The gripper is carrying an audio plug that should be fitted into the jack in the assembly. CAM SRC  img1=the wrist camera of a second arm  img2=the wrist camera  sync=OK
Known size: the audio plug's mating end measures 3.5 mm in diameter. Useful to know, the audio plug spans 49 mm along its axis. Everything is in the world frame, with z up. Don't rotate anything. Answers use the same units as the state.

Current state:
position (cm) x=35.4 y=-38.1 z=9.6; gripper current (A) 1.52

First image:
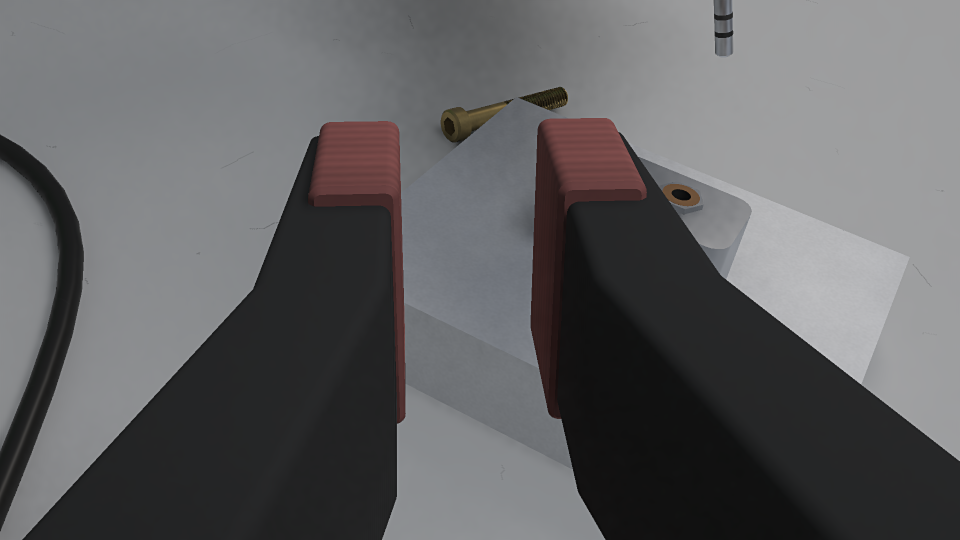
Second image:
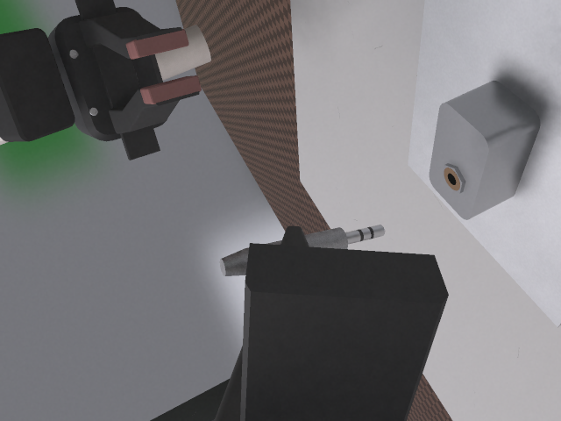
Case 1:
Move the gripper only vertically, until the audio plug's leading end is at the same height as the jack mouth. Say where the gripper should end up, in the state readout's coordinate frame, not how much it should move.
x=35.4 y=-38.1 z=6.7

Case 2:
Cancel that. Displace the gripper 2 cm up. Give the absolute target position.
x=35.4 y=-38.1 z=11.6
